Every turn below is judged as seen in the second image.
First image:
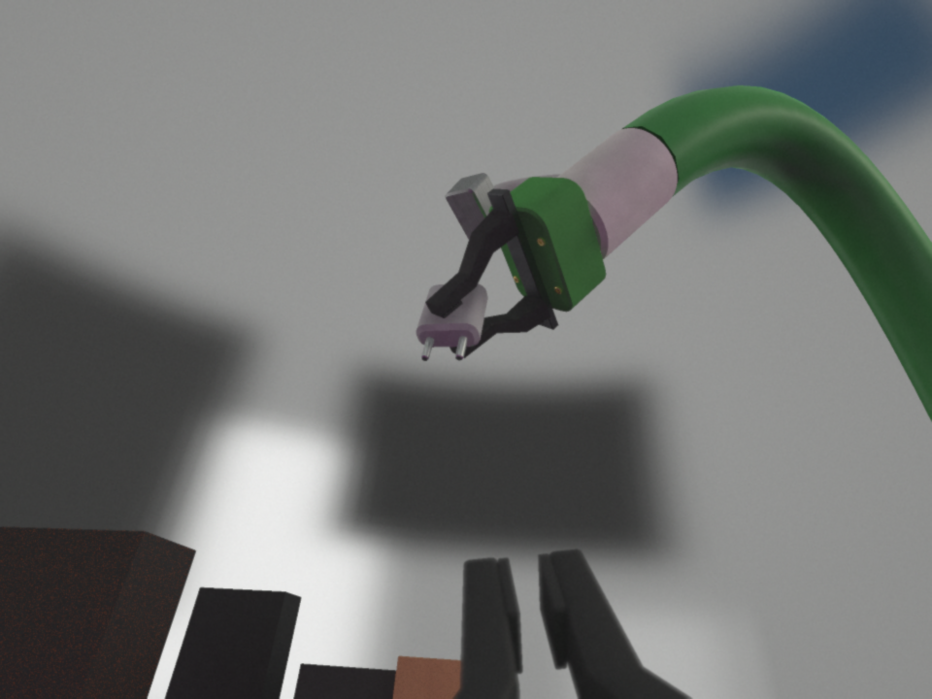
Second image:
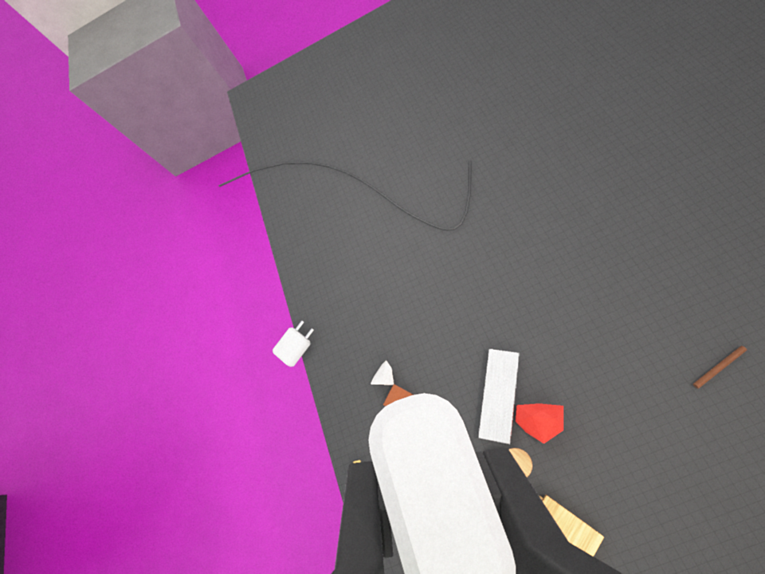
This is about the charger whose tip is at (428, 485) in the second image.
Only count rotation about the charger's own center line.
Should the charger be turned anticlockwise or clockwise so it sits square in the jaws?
clockwise
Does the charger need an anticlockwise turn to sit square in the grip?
no
